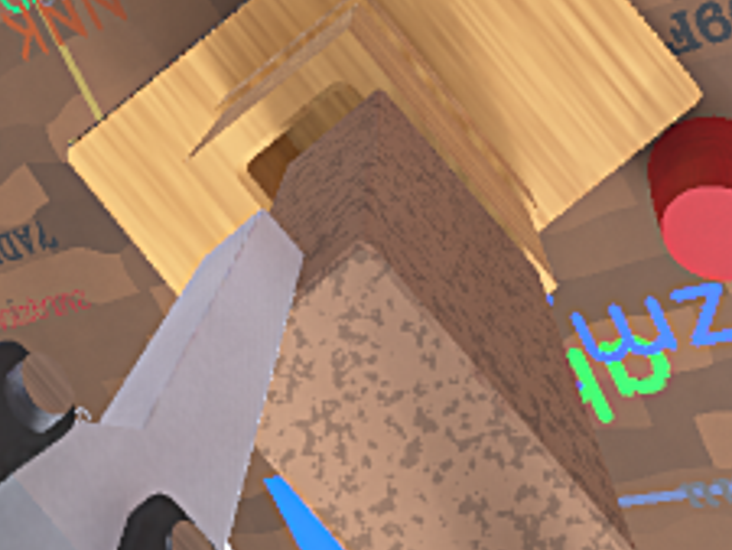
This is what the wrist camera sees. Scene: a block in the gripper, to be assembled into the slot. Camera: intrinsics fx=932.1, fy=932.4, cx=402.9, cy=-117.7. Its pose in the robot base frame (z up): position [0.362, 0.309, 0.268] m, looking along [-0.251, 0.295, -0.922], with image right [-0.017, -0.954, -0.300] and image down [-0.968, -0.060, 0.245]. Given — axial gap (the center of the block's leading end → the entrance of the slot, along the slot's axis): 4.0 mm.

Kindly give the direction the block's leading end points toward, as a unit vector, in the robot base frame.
[-0.25, 0.29, -0.92]

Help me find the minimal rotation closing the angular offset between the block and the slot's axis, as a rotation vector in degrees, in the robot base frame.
[0, 0, 0]

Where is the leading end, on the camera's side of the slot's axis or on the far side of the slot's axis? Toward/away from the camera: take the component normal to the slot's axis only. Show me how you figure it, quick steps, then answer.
Leading end at x=413, y=220, slot at x=370, y=224
Gap along the axis ≈ 4.0 mm
Pushed straight in, it lands at x=413, y=214
Its miss has a component of 11.9 px towards the camera
Scale that way ≈ 4.56 px/mm
Offset = 11.9 / 4.56 = 2.6 mm
Final answer: camera's side

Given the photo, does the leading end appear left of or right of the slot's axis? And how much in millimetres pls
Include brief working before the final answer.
Leading end at x=413, y=220, slot at x=370, y=224
Gap along the axis ≈ 4.0 mm
Pushed straight in, it lands at x=413, y=214
Its miss has a component of 42.1 px right
Scale that way ≈ 4.56 px/mm
Offset = 42.1 / 4.56 = 9.2 mm
Final answer: right, 9.2 mm

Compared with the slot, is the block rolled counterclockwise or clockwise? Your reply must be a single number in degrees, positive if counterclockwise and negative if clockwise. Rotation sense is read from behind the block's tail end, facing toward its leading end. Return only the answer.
1

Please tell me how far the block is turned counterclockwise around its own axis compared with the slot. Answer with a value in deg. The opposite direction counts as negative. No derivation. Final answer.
1

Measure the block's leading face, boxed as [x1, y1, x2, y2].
[289, 90, 536, 350]

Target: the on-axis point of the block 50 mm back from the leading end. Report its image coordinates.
x=416, y=332

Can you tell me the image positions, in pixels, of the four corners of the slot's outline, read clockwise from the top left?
x=241, y=168, x=341, y=86, x=499, y=280, x=399, y=362

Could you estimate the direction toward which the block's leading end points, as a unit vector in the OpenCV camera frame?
[0.00, 0.00, 1.00]

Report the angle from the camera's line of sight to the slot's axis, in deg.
20°
